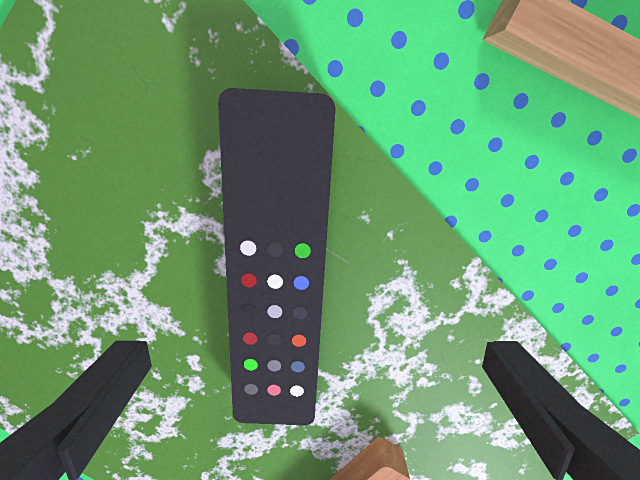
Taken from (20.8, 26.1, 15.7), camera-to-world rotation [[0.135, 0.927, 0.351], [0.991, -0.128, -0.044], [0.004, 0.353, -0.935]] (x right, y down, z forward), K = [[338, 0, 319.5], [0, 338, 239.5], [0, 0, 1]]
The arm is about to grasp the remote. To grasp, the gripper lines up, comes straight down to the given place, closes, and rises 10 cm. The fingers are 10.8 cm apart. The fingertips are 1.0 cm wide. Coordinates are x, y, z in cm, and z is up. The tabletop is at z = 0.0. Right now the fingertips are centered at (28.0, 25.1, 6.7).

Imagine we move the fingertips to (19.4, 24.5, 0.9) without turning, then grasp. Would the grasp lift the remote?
No
